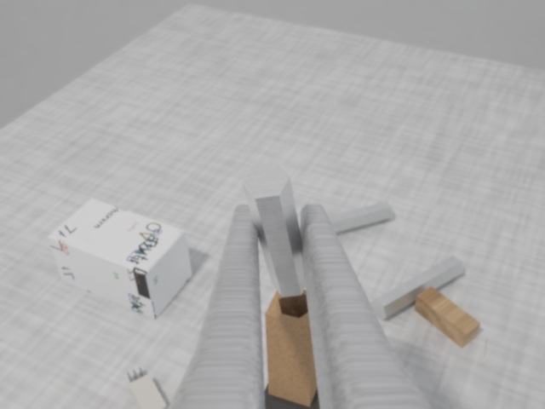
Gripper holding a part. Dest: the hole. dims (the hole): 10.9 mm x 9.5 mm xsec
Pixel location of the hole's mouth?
(295, 304)

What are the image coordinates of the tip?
(290, 281)

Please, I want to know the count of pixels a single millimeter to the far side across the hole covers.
2.6

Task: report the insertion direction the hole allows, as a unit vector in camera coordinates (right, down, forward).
[0.02, 0.77, 0.64]

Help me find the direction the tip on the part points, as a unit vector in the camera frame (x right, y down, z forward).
[0.14, 0.56, 0.82]

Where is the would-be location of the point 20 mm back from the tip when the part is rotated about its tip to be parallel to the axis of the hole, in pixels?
(290, 228)

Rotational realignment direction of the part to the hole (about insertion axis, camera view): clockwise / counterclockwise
clockwise

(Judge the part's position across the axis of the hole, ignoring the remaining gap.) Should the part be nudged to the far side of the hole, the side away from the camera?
Yes

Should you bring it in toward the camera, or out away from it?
Out away from it

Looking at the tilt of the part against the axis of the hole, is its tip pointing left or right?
right

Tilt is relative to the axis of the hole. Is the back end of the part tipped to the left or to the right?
left

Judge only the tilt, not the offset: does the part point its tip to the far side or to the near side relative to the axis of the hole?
far side

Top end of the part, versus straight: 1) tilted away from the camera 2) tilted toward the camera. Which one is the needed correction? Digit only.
1
